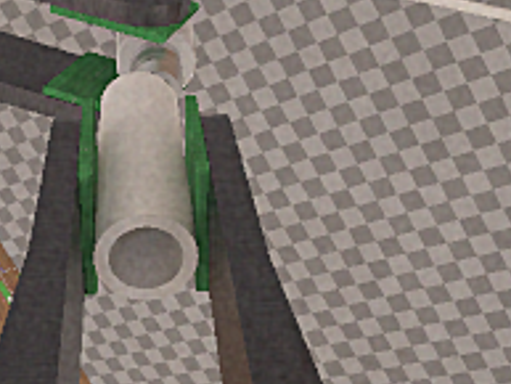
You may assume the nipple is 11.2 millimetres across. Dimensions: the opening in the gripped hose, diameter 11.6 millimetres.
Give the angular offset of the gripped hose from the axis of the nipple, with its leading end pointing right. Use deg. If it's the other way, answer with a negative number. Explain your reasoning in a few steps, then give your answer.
Leading end at (139, 106)
50 mm back along its center line: (145, 247)
If it were straight, that would be at (141, 259)
The difference has a component of 4.4 px right
At about 6.36 px/mm, that's 4.4 / 6.36 = 0.7 mm
Its back end leans asin(0.7 / 50) = 1° that way, so its leading end points left
Answer: -1

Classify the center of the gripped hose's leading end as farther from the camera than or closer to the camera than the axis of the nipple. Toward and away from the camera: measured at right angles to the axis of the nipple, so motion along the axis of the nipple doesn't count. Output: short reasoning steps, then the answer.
Leading end at (139, 106), nipple at (158, 89)
Gap along the axis ≈ 1.4 mm
Pushed straight on, it lands at (139, 103)
Its miss has a component of 12.5 px farther from the camera
Scale that way ≈ 4.21 px/mm
Offset = 12.5 / 4.21 = 3.0 mm
Answer: farther

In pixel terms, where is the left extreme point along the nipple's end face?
(137, 90)

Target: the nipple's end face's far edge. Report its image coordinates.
(158, 108)

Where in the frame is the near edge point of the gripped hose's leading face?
(137, 71)

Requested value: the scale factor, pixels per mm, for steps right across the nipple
4.8

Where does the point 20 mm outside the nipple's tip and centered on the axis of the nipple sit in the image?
(160, 139)

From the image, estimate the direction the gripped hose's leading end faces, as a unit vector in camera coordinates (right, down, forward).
[-0.04, -0.42, 0.91]

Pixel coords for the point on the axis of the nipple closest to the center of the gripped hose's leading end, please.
(158, 92)
